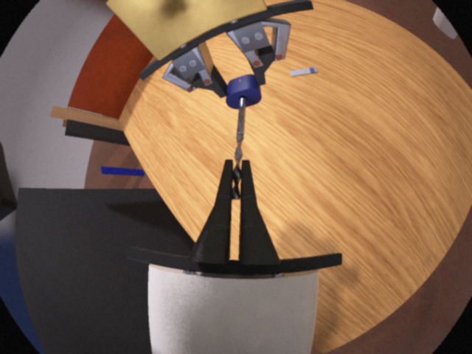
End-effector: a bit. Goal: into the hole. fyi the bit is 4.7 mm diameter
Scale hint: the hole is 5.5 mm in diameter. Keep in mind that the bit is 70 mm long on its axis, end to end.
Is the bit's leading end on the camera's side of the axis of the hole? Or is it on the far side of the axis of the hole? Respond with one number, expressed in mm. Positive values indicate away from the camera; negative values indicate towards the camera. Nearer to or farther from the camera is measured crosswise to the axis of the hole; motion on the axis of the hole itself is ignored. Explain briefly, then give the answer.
Leading end at (242, 99), hole at (242, 98)
Gap along the axis ≈ 2.9 mm
Pushed straight in, it lands at (242, 97)
Its miss has a component of 1.3 px towards the camera
Scale that way ≈ 1.06 px/mm
Offset = 1.3 / 1.06 = 1.2 mm
So: -1.2

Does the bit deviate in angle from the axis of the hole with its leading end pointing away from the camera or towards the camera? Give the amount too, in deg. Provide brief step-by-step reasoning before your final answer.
Leading end at (242, 99)
50 mm back along its center line: (238, 162)
If it were straight, that would be at (242, 160)
The difference has a component of 1.8 px away from the camera
At about 0.95 px/mm, that's 1.8 / 0.95 = 1.9 mm
Its back end leans asin(1.9 / 50) = 2° that way, so its leading end points towards the camera
So: towards, 2°
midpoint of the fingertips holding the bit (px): (237, 165)
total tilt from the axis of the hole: 3°
